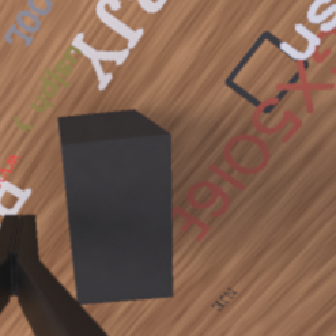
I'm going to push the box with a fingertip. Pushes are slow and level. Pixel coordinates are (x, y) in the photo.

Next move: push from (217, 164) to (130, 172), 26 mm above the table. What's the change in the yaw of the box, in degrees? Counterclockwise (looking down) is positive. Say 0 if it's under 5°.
13

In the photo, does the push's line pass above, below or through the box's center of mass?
Above it

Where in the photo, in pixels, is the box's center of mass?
(108, 196)

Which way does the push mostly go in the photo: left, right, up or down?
left
